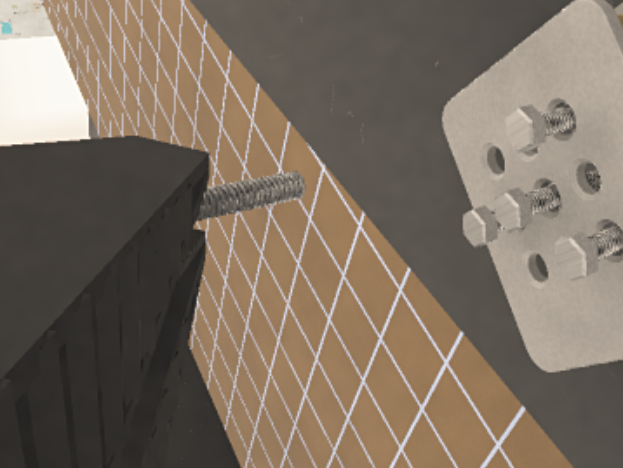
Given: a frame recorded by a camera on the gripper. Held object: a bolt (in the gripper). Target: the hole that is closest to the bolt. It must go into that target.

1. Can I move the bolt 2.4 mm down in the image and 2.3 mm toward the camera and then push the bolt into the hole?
No. Swing the bolt's back end 3 degrees down in the image and 9 degrees away from the camera, pivoting on its tip. Then make that move, and push it straight in.
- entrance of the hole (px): [524, 142]
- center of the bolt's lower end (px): [297, 185]
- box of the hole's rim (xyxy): [514, 126, 534, 157]
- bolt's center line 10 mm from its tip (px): [224, 199]
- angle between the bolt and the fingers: 43 degrees
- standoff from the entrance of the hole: 39.0 mm
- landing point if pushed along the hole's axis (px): [513, 131]
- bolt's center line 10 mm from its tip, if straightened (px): [220, 204]
